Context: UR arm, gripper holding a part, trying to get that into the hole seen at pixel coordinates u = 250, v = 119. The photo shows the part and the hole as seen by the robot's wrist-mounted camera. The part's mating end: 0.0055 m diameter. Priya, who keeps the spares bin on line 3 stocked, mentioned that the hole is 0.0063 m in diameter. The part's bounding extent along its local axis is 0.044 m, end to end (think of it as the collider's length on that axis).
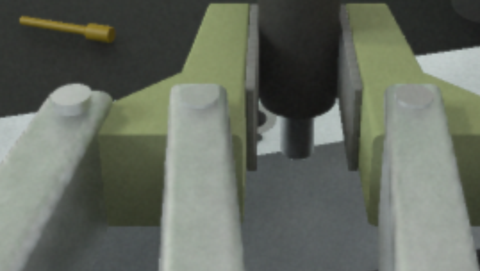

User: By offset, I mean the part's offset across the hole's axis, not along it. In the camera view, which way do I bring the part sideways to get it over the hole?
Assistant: To the left
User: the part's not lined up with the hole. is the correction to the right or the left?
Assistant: to the left
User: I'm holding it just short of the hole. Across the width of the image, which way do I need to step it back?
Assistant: To the left.
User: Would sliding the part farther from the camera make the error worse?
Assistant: No
